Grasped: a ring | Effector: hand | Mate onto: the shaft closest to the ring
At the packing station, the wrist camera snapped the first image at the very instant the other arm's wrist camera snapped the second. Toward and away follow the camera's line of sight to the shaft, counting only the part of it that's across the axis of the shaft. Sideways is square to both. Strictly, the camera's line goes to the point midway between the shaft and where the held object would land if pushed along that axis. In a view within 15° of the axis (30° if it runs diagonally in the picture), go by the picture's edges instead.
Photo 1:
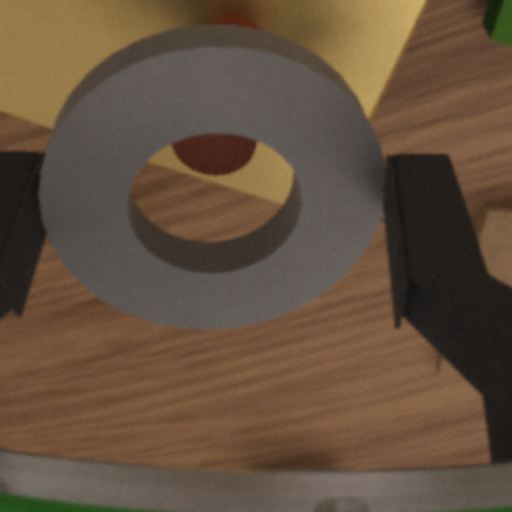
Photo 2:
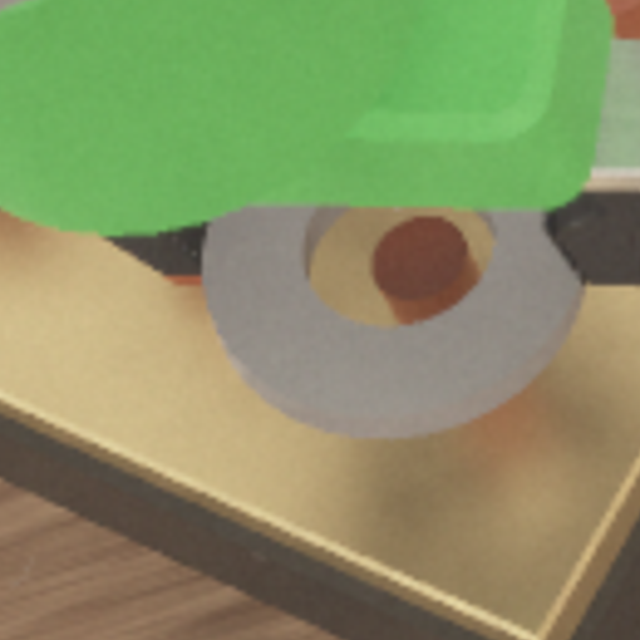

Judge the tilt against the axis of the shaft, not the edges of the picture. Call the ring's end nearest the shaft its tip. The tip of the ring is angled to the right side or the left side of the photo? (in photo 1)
It is angled to the left side.
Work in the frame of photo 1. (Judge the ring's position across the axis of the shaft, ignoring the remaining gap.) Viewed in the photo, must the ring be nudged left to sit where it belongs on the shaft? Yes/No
Yes
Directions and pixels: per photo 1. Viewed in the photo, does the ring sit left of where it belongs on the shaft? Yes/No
No
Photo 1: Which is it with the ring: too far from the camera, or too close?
Too far from the camera, 4 mm.
